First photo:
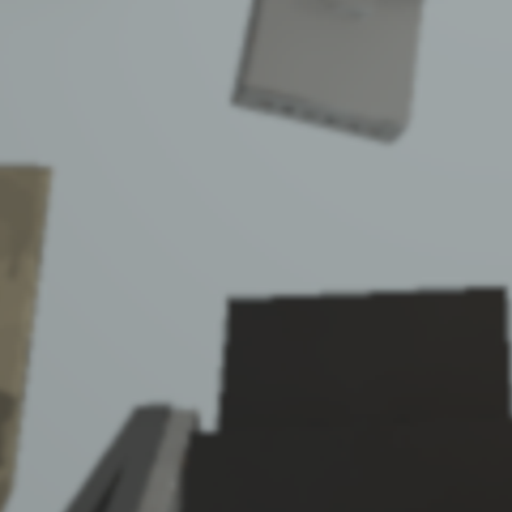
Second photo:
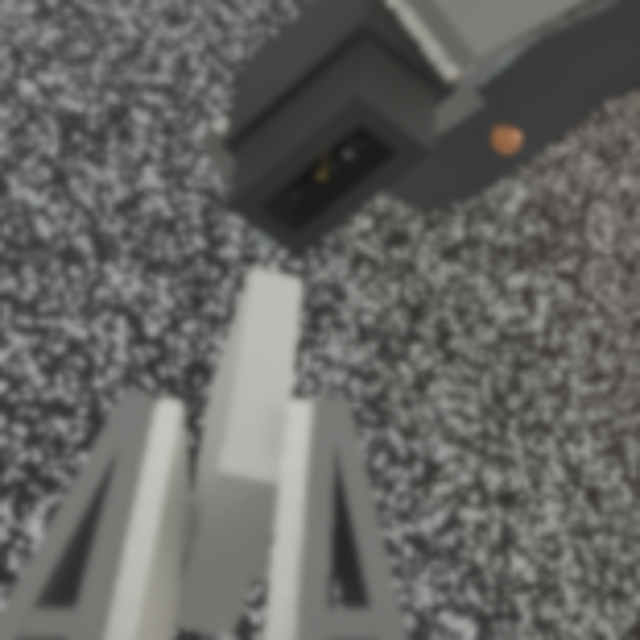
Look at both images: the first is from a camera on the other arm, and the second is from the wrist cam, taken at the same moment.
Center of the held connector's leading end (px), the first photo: [320, 117]
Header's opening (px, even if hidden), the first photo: [373, 309]
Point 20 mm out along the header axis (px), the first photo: [377, 72]
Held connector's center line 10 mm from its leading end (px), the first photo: [336, 16]
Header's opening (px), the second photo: [326, 181]
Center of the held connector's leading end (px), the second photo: [255, 335]
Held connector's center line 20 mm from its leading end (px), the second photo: [225, 552]
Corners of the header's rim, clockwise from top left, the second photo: [257, 208], [360, 123], [399, 152], [295, 234]
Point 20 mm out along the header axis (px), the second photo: [302, 350]
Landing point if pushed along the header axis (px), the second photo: [281, 197]
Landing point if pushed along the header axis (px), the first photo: [311, 318]

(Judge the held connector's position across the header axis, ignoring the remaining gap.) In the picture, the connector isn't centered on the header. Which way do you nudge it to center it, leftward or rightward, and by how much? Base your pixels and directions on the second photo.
Rightward, 4 mm

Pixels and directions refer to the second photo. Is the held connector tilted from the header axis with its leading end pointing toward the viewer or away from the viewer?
Away

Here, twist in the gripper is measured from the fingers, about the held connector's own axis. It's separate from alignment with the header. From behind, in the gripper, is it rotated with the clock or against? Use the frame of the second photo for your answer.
with

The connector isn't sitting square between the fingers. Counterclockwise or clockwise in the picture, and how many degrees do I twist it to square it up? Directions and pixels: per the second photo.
Counterclockwise, 17°

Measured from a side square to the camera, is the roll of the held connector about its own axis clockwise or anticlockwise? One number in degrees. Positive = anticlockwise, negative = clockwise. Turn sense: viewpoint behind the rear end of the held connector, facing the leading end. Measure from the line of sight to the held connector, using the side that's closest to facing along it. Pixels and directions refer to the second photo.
-9

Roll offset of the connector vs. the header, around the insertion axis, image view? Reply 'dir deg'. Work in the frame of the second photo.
ccw 26

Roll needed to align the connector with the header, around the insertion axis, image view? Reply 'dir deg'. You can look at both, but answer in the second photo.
cw 26

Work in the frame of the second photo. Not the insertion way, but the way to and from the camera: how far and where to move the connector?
3 mm closer to the camera

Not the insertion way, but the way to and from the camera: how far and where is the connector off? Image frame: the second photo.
3 mm too far from the camera

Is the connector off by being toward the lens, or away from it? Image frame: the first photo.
Away from the lens, 2 mm.

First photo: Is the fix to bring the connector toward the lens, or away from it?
Toward the lens, 2 mm.
